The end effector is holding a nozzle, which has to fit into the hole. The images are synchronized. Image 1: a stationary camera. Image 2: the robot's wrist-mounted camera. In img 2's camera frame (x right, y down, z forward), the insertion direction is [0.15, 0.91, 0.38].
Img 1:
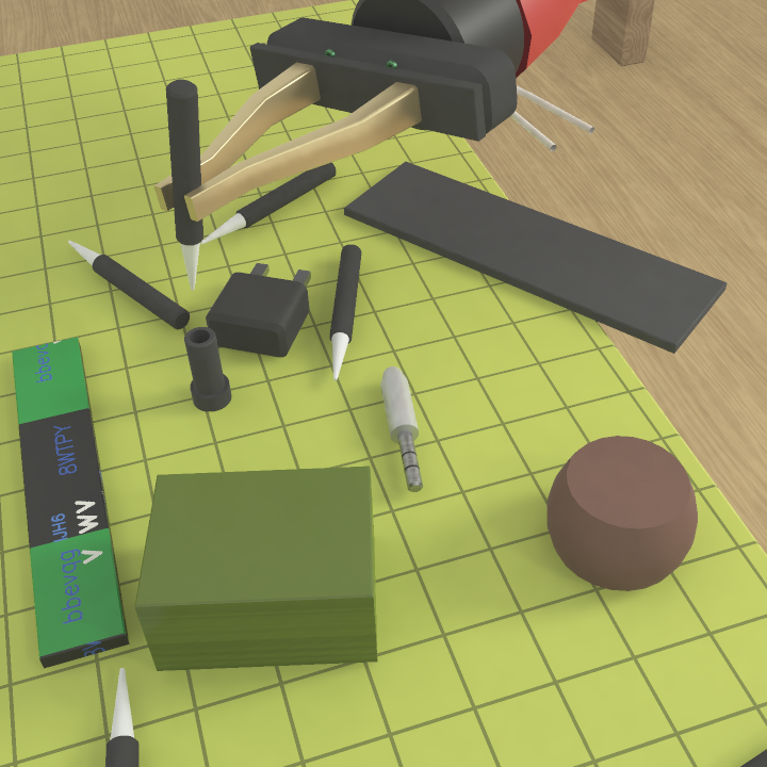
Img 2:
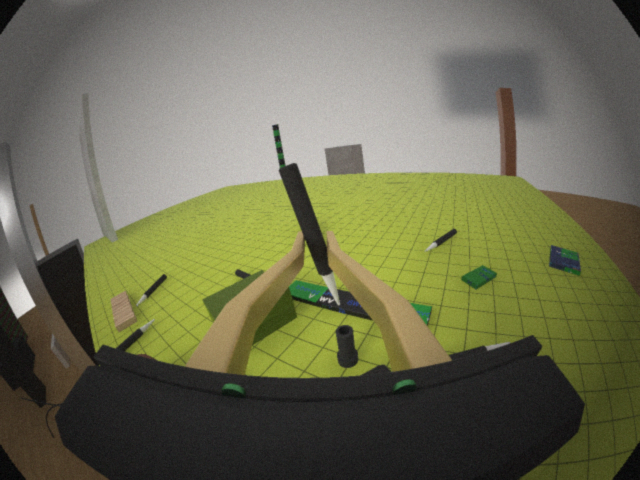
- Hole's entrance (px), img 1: (199, 336)
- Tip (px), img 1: (192, 288)
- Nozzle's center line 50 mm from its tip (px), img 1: (187, 192)
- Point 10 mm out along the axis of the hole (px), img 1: (196, 318)
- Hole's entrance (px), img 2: (344, 330)
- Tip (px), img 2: (338, 304)
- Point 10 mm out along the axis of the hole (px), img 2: (343, 320)
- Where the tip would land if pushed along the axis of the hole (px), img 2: (342, 331)
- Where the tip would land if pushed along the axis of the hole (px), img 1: (202, 337)
